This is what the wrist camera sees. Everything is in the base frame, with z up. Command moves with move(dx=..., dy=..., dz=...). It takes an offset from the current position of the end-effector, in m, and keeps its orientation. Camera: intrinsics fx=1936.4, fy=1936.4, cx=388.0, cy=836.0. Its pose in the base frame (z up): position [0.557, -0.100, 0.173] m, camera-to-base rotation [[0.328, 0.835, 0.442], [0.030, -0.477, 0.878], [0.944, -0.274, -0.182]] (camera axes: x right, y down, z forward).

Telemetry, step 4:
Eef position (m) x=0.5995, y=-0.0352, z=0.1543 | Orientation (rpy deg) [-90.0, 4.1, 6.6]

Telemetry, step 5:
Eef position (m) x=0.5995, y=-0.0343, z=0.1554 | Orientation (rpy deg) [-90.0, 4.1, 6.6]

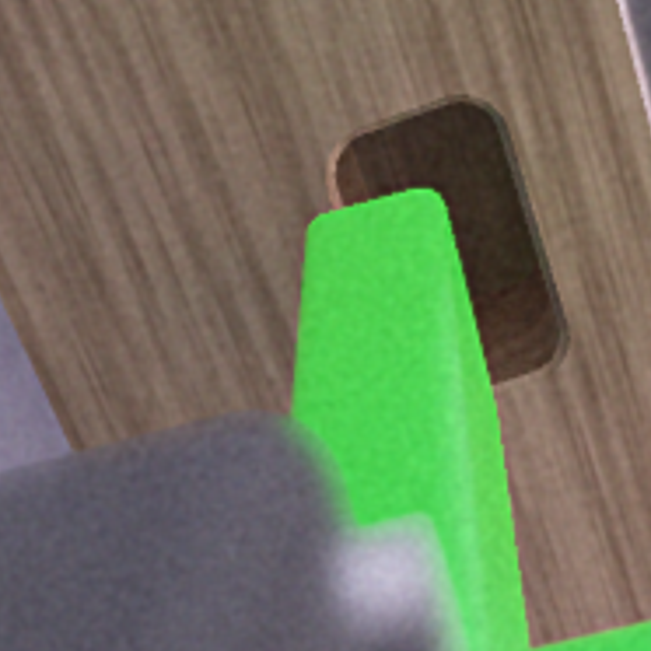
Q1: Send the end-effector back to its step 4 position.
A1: move(dx=0.0000, dy=-0.0009, dz=-0.0011)
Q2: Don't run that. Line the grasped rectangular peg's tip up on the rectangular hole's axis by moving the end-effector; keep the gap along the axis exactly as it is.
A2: move(dx=-0.0002, dy=0.0000, dz=0.0041)
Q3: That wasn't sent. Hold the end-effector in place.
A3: move(dx=0.0000, dy=0.0000, dz=0.0000)
